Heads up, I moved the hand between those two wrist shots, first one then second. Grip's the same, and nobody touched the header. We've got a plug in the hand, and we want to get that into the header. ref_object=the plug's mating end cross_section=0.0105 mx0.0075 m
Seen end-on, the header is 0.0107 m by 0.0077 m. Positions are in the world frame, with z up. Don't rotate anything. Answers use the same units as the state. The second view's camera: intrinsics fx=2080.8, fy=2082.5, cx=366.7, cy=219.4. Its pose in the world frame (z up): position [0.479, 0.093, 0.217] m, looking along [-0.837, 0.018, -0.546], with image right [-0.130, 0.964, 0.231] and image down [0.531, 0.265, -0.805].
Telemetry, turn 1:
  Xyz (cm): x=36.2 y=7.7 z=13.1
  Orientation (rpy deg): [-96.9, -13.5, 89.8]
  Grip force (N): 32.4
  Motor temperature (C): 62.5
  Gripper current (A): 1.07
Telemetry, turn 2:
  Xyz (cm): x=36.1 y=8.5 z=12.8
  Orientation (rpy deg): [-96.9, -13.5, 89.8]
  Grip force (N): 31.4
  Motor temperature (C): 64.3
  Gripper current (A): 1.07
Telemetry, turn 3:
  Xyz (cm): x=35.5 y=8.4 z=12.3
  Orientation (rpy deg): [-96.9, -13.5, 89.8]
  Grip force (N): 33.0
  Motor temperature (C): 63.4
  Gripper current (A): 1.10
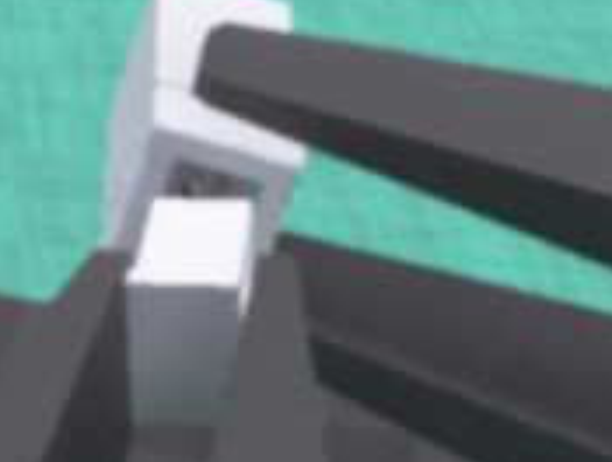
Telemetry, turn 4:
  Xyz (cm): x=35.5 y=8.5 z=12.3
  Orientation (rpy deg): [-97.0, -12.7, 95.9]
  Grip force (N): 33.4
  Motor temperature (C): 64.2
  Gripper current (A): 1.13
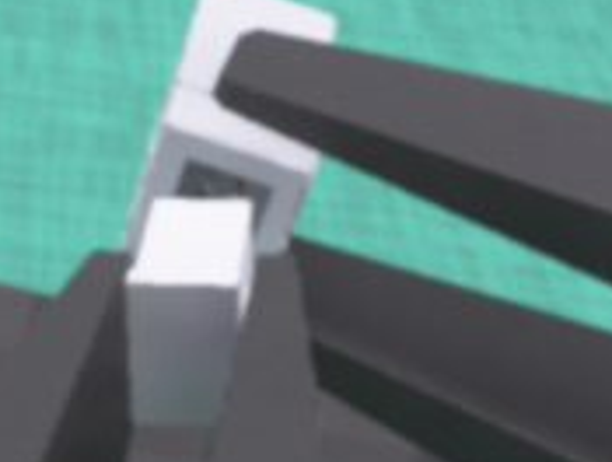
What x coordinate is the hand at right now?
35.5 cm

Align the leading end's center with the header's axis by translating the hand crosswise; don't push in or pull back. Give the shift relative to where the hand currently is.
x=0.0 y=0.0 z=-0.1

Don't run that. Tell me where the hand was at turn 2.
x=36.1 y=8.5 z=12.8
